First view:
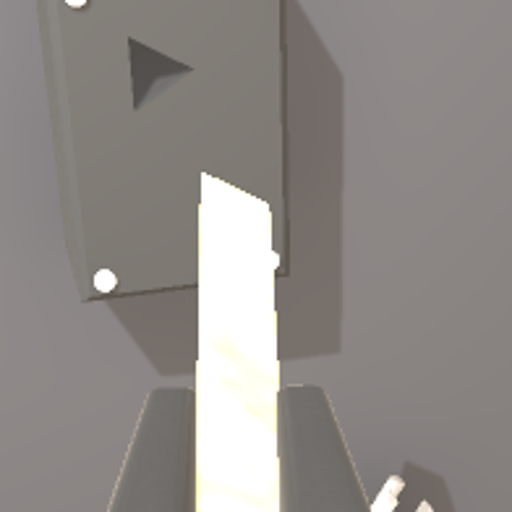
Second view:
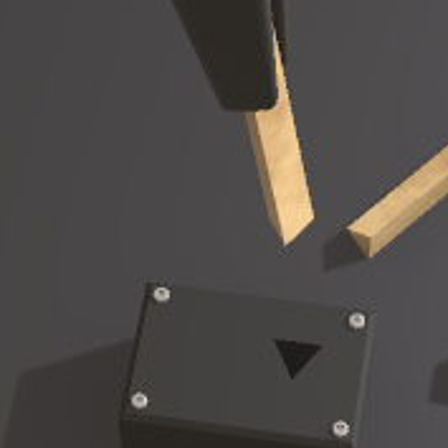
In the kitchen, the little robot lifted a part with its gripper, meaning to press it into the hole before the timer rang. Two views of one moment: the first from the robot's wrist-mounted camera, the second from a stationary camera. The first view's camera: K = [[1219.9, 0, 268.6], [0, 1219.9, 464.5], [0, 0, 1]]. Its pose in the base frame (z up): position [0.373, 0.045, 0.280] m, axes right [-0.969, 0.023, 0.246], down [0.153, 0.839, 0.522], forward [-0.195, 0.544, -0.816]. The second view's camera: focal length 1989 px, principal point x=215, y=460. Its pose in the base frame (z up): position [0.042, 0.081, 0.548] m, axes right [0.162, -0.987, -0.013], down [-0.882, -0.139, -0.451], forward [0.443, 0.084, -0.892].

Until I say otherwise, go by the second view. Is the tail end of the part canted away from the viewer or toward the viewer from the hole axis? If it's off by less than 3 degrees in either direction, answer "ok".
Away
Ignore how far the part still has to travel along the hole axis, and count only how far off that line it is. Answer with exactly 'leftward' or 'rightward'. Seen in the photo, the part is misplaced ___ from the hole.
leftward
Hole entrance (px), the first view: x=152, y=73
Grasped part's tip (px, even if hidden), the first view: x=224, y=203
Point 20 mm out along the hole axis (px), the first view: x=170, y=101
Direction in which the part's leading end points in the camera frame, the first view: [-0.03, -0.71, 0.70]
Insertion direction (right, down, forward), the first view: [-0.25, -0.52, 0.82]
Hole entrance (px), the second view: x=296, y=354
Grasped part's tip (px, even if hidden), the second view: x=289, y=228
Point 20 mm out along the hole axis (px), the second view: x=297, y=319
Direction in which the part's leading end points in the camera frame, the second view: [0.19, 0.65, 0.73]
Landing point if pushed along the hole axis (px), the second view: x=285, y=353
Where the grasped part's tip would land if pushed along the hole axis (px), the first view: x=153, y=89
